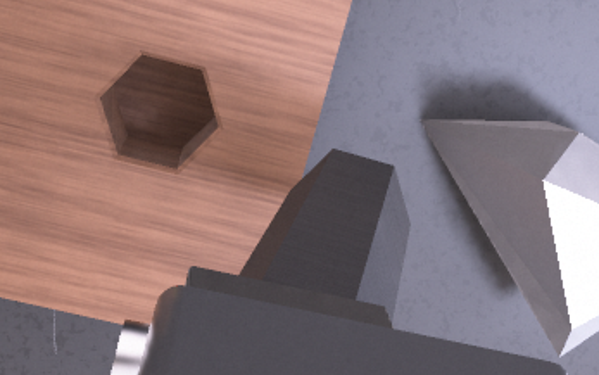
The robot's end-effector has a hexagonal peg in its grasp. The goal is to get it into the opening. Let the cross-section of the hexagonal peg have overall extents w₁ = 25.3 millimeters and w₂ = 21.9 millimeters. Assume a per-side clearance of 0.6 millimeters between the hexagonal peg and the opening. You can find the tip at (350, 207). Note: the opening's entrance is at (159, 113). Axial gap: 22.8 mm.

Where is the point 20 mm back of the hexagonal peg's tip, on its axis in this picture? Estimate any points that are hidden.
(336, 242)

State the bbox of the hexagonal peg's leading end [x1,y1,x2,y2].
[292, 150, 408, 262]

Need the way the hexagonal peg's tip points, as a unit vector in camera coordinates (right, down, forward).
[0.16, -0.22, 0.96]

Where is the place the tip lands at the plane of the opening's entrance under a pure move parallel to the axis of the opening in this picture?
(339, 175)

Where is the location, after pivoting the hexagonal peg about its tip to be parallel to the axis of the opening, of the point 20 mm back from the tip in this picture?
(361, 241)

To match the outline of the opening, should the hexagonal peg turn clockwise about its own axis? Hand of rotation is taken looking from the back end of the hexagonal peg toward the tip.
Yes

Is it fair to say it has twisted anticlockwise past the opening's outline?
Yes

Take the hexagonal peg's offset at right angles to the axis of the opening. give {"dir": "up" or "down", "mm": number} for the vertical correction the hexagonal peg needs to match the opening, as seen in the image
{"dir": "up", "mm": 15.0}

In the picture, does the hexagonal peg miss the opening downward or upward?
It misses downward in the picture.

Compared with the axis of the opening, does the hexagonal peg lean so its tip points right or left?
Right

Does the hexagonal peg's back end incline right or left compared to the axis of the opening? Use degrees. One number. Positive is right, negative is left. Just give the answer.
-13

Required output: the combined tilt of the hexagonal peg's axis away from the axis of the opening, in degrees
13
